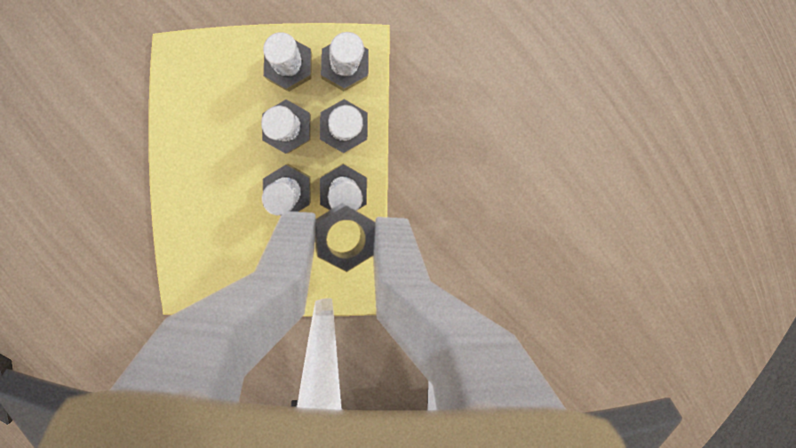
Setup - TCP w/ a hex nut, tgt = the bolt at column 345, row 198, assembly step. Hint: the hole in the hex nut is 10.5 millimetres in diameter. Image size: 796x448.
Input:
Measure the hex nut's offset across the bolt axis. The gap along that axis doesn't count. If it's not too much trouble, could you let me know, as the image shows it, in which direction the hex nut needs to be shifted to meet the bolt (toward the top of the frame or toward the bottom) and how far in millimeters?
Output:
Toward the top of the frame, 10.4 mm

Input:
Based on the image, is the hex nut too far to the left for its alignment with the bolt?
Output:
Yes

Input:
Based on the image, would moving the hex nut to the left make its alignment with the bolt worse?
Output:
Yes

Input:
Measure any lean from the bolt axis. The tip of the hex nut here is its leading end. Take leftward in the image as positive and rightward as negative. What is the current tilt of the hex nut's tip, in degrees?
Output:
6°

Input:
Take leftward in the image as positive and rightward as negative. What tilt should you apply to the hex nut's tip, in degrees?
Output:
-6°

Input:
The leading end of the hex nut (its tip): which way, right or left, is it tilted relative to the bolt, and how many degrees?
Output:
Left, 6°
